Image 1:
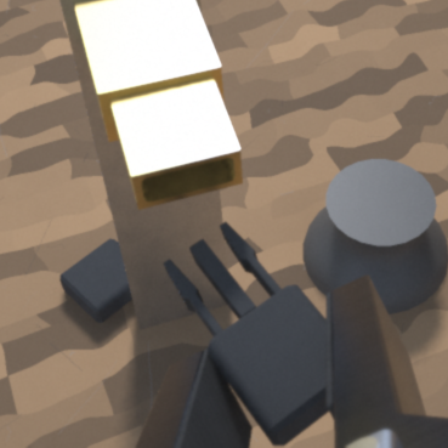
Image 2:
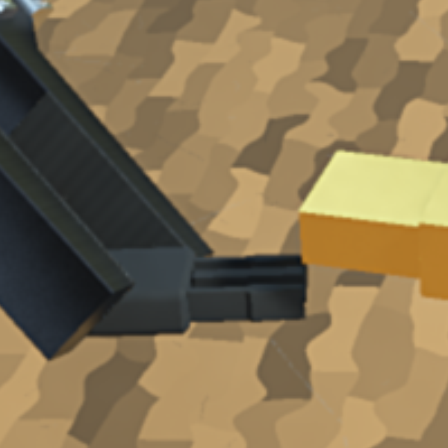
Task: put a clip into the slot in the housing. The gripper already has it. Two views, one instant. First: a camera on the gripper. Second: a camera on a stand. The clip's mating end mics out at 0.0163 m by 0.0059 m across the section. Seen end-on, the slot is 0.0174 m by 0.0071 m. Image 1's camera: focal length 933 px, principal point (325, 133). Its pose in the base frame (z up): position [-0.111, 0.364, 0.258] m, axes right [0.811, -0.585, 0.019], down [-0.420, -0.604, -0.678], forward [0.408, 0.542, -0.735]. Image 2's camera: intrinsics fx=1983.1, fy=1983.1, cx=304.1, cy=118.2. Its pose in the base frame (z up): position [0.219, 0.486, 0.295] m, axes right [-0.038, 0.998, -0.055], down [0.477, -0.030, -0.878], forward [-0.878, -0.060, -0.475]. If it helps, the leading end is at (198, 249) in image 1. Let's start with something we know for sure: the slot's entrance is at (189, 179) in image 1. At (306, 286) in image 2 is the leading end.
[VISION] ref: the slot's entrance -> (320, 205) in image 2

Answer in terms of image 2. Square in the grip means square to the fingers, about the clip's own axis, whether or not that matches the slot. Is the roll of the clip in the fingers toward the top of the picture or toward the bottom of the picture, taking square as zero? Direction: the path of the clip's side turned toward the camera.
down
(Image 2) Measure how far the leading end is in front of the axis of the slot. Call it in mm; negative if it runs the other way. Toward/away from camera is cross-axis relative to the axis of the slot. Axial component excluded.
-10
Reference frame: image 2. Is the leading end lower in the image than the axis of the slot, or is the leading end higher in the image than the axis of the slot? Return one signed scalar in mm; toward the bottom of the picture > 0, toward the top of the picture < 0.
14
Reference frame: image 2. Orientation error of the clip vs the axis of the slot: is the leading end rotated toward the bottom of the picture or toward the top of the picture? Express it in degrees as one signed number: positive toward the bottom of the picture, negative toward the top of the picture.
-9
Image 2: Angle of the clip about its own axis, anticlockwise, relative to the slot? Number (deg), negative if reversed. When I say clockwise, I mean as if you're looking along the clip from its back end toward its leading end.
9
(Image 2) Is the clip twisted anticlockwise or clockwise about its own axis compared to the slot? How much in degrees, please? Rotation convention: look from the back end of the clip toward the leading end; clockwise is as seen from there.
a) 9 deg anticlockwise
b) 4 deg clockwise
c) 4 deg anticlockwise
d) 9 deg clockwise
a
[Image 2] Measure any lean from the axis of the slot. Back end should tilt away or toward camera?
away
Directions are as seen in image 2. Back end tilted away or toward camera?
toward
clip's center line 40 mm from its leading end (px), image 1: (317, 403)
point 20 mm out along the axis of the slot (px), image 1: (216, 264)
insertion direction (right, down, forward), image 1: [-0.33, -0.70, 0.63]
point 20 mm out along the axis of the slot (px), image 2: (208, 191)
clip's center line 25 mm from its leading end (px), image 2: (161, 290)
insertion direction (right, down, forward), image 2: [0.95, 0.11, -0.31]
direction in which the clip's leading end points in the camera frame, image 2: [1.00, -0.04, -0.05]
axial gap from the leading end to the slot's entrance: 4 mm
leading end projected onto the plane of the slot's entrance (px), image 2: (326, 288)
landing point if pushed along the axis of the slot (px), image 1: (193, 235)
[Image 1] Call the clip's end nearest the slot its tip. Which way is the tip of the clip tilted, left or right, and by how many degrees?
Left, 17 degrees
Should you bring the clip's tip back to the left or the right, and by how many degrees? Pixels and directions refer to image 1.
The right, 17°
